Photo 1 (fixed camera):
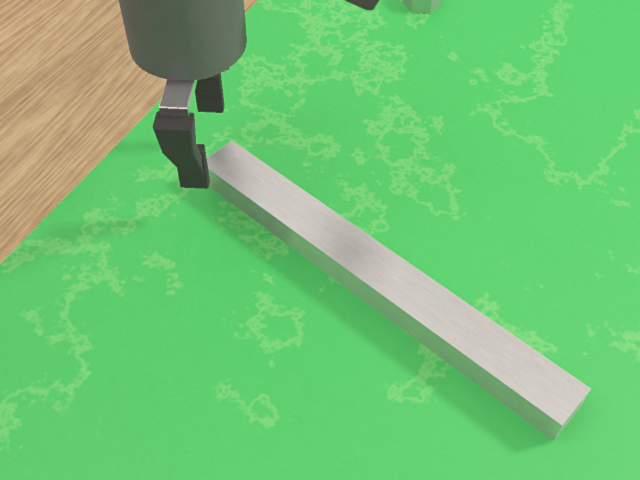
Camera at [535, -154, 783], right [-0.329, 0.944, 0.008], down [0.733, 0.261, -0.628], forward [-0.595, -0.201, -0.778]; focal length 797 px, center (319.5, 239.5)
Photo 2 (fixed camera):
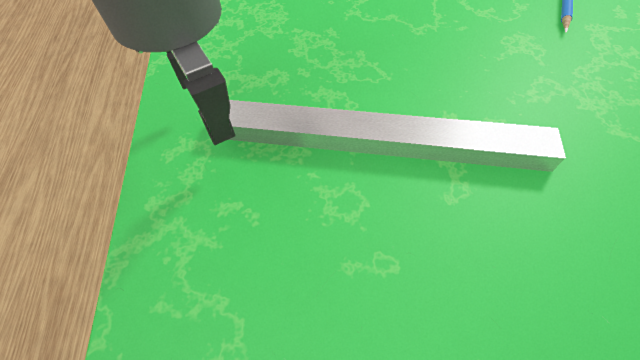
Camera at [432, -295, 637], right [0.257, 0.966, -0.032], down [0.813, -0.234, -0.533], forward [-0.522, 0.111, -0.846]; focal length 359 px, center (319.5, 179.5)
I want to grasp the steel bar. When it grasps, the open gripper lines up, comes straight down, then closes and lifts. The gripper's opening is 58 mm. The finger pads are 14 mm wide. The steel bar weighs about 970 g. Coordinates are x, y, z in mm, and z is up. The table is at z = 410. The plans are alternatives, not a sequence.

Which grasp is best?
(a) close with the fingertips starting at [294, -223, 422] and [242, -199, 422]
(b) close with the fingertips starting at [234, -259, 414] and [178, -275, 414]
(a)

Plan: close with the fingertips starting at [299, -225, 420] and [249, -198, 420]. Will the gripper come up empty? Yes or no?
No

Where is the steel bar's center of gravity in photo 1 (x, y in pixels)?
[373, 272]
